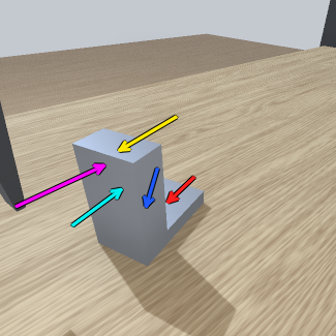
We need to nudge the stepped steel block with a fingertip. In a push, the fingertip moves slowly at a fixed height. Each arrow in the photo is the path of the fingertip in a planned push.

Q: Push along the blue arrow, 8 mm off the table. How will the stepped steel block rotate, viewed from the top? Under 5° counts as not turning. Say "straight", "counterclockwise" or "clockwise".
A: clockwise
